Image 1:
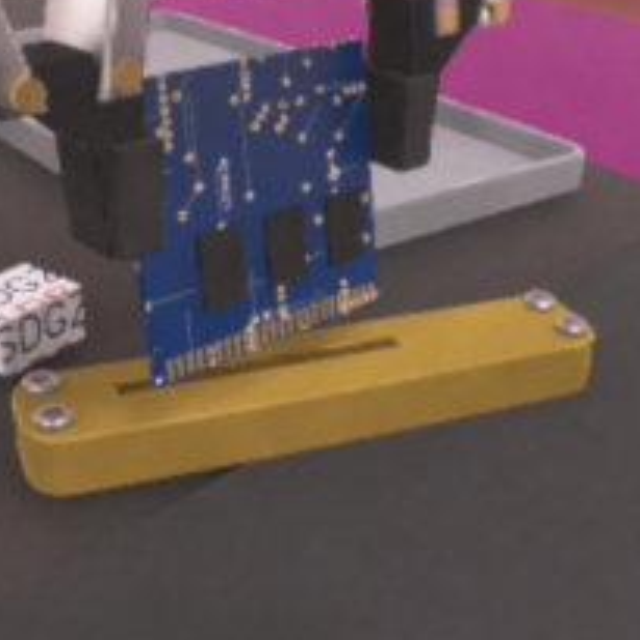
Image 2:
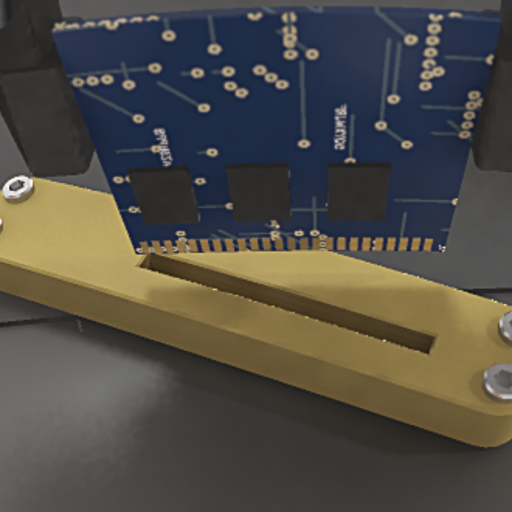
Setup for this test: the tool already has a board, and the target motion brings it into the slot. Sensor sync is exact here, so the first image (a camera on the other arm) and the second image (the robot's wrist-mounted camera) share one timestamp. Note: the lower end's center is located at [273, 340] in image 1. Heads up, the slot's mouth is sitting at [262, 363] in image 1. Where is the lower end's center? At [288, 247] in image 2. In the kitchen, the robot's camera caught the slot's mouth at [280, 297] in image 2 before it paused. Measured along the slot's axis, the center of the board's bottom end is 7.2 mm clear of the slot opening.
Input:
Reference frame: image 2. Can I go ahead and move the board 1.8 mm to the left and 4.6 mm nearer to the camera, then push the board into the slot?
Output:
No. Swing the board's rear end 9° further from the camera, pivoting on its lower end. Twist it 21° clockwise, as seen from its rear end. Then make that move, and slide it straight in.
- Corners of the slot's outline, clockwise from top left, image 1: [114, 382], [390, 335], [399, 344], [120, 392]
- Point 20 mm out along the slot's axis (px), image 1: [263, 261]
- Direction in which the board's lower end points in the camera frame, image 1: [0.07, 0.94, 0.33]
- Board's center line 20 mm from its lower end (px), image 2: [283, 170]
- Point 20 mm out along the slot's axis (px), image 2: [275, 211]
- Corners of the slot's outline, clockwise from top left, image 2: [148, 250], [435, 335], [429, 353], [138, 265]
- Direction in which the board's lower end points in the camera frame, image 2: [0.01, 0.35, 0.94]
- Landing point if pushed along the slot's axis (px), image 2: [289, 276]
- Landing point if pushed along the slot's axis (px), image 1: [273, 376]
